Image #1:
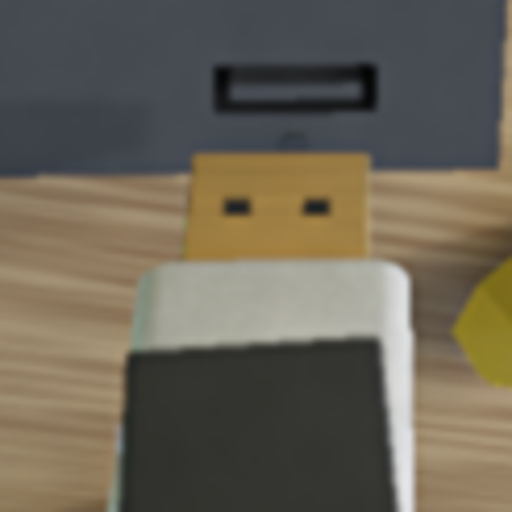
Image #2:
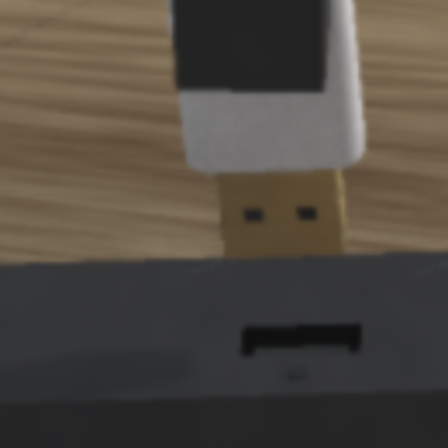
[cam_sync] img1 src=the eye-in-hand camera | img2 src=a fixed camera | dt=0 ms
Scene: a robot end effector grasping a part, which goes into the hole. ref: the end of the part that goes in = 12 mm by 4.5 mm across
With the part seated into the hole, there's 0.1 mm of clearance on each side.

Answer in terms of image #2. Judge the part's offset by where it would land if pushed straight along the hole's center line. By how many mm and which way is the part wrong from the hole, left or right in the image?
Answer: 0.6 mm left
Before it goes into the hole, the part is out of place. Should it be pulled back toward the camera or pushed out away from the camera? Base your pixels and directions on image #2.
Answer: Pulled back
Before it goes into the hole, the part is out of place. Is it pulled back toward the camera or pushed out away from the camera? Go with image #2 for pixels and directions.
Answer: Pushed out
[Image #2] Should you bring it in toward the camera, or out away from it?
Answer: In toward the camera
